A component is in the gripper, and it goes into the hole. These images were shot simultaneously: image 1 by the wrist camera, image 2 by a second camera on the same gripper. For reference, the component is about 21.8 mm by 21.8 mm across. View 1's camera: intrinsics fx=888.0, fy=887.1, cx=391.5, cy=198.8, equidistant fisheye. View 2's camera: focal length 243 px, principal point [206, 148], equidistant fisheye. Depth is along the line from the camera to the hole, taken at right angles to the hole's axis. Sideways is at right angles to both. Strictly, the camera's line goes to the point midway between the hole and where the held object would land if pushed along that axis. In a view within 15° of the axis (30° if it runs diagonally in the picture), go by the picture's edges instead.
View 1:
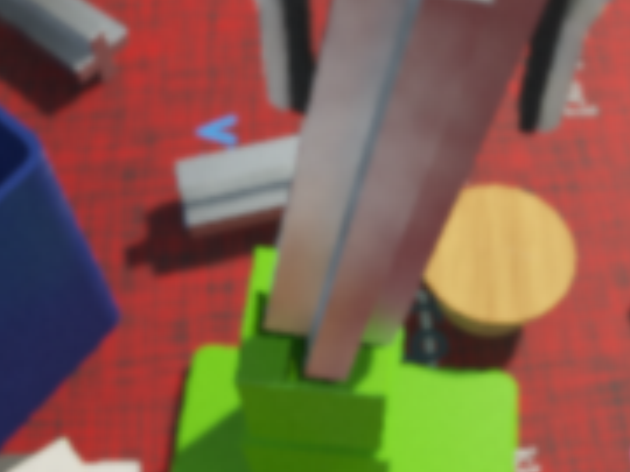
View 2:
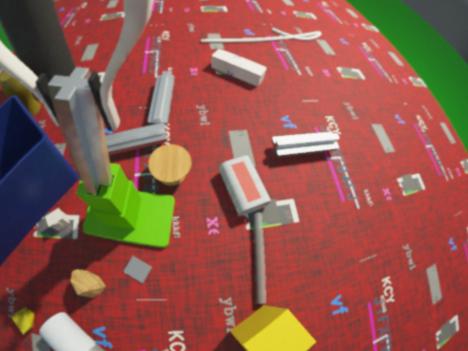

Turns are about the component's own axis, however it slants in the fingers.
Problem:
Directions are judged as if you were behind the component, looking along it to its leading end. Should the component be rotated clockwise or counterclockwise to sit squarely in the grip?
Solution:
clockwise
